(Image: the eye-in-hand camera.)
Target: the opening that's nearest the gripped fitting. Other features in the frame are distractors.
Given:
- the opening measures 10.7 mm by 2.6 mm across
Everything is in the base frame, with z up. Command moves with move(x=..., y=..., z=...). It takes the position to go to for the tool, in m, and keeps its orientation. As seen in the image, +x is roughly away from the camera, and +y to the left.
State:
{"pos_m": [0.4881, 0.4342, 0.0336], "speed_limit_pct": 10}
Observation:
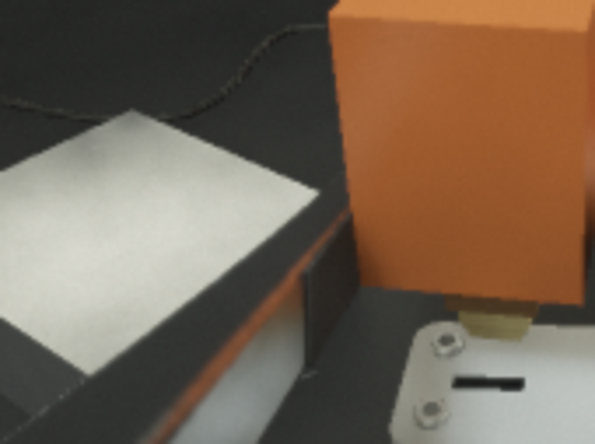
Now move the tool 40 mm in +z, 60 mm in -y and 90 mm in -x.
move(x=0.3981, y=0.3742, z=0.0736)

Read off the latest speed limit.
10%

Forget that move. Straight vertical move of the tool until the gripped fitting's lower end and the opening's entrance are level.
move(x=0.4881, y=0.4342, z=0.0273)
